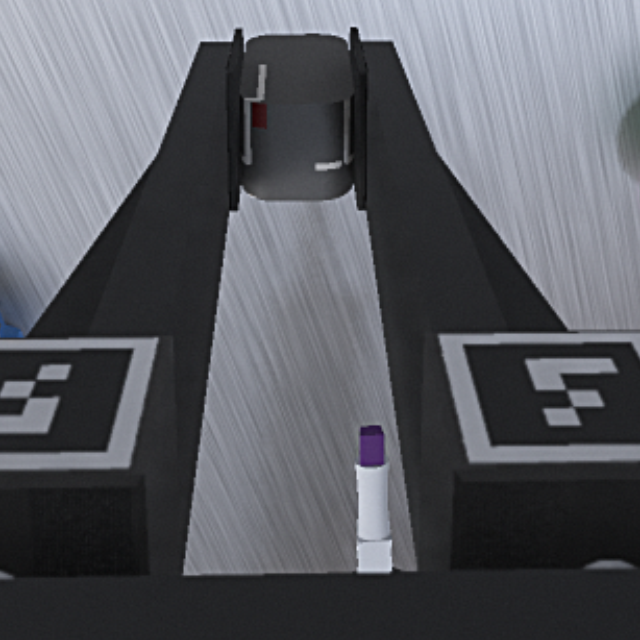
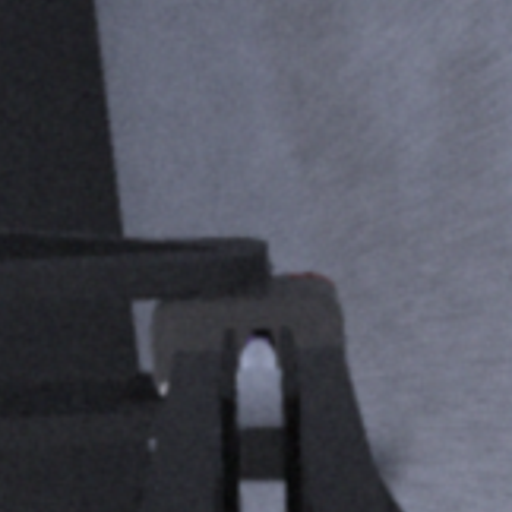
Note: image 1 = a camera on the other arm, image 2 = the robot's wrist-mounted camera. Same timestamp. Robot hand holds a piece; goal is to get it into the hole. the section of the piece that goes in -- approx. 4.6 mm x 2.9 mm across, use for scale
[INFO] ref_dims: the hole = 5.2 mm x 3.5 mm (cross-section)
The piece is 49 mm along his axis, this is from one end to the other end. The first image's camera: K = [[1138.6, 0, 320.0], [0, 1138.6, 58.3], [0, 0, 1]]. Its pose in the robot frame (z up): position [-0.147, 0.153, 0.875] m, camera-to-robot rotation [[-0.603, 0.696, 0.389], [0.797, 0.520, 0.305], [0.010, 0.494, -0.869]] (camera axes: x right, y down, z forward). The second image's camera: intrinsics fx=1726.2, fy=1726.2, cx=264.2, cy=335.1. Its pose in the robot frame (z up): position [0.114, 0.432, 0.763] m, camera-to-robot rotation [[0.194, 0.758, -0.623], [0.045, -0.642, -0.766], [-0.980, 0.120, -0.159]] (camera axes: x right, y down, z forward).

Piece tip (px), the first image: x=371, y=430
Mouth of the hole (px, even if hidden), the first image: x=300, y=151
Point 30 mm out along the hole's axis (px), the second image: x=266, y=392
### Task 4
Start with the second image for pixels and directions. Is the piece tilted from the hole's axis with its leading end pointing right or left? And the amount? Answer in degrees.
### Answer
0°
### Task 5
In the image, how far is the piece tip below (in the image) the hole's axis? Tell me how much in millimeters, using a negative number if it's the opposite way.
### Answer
-12.4
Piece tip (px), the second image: x=258, y=353
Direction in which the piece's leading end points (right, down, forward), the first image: [-0.04, -0.94, -0.34]
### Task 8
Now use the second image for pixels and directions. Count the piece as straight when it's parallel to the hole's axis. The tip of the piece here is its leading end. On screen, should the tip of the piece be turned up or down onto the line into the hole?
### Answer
up
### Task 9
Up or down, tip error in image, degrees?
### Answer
Down 2°
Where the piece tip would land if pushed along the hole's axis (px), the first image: x=376, y=151
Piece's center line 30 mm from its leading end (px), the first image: x=374, y=561
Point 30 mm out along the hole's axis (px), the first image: x=301, y=309
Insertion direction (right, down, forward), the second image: [-0.01, -0.24, 0.97]
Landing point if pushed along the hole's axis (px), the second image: x=256, y=268
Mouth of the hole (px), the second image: x=263, y=343
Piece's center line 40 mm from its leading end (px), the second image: x=260, y=431
